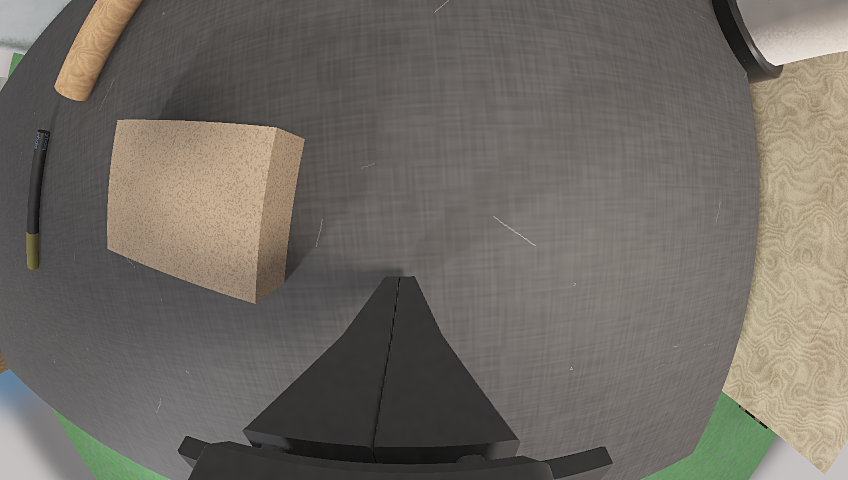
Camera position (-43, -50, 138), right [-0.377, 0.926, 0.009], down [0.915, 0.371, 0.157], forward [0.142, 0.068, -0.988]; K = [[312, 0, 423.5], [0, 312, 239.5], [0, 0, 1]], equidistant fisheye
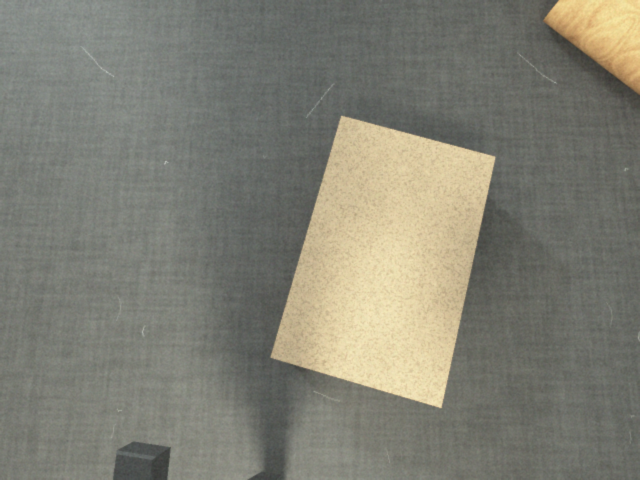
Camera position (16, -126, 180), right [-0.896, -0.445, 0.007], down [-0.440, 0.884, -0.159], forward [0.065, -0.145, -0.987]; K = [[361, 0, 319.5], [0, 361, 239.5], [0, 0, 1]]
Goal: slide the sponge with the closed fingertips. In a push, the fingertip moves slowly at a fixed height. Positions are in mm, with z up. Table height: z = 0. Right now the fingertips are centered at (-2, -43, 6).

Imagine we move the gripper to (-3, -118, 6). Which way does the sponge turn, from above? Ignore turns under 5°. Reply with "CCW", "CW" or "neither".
neither
